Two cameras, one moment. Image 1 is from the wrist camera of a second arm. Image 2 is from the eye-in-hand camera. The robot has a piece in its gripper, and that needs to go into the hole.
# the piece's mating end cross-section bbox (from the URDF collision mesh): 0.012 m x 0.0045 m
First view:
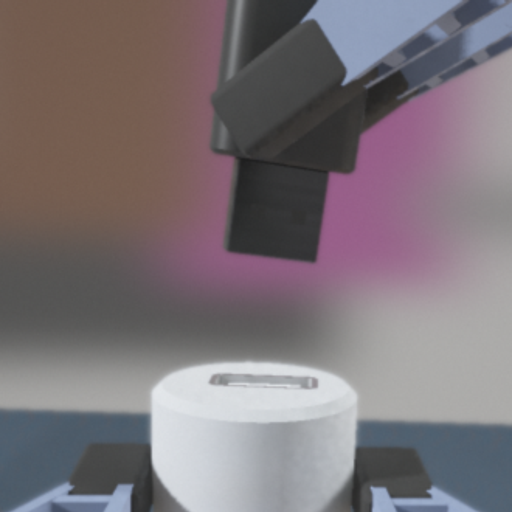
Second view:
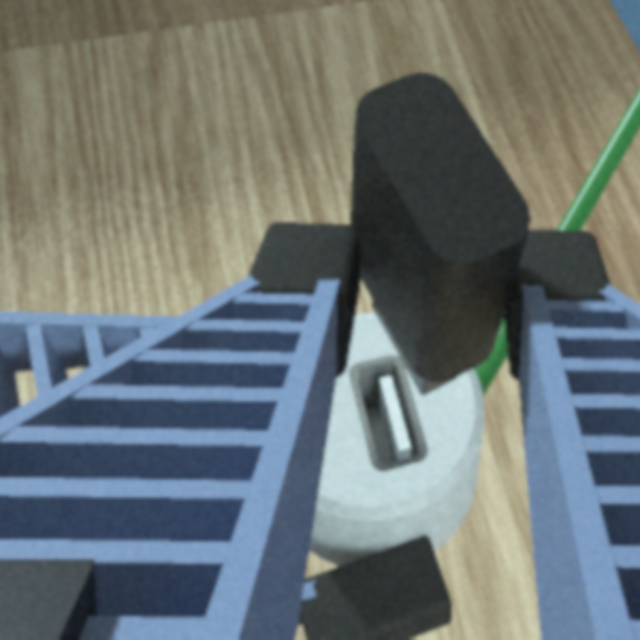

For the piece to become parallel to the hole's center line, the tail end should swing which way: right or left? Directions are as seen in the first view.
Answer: Left

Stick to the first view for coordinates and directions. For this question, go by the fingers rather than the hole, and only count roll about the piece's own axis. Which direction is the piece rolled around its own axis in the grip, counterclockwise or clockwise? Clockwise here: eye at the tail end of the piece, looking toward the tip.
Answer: Counterclockwise

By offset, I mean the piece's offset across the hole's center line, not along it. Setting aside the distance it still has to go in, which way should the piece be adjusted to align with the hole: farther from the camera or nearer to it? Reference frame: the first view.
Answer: Nearer

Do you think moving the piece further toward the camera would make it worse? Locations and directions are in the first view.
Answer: No

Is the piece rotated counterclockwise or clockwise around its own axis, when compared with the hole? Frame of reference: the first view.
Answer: Counterclockwise

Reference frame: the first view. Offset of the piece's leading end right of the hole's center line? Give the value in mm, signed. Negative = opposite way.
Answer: 0.2
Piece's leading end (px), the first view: (269, 256)
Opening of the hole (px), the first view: (264, 381)
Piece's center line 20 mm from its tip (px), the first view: (290, 100)
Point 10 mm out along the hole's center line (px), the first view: (266, 306)
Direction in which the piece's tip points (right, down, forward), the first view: [-0.15, 0.97, 0.20]
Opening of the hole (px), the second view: (387, 411)
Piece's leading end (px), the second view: (413, 342)
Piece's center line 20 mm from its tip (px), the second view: (426, 263)
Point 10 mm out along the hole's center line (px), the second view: (386, 373)
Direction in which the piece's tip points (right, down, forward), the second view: [-0.13, 0.53, 0.84]
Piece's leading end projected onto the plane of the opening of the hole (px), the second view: (412, 405)
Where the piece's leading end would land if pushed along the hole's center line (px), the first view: (266, 375)
